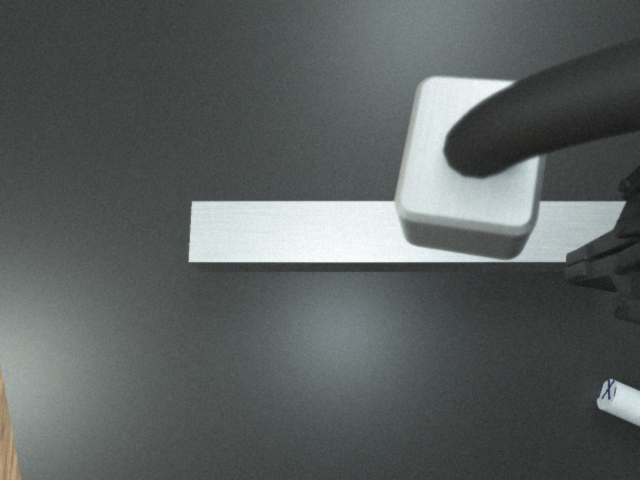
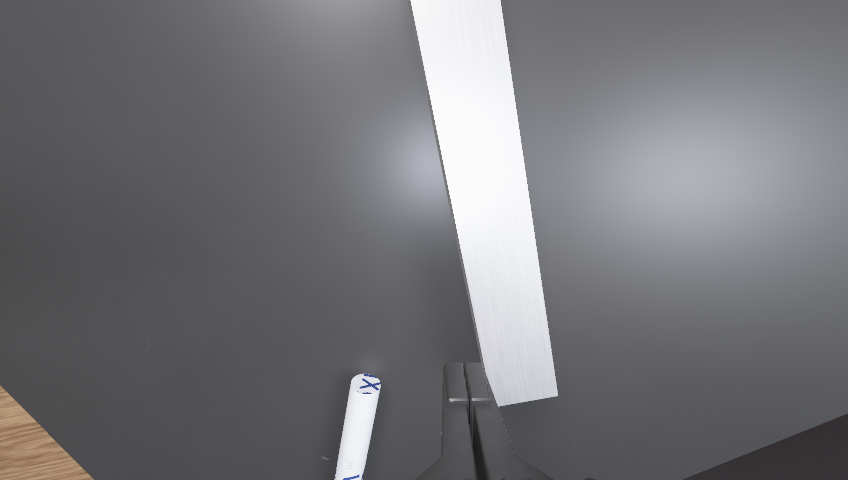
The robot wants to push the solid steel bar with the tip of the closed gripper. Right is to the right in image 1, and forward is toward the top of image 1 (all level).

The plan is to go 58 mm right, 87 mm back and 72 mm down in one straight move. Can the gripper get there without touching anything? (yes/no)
no
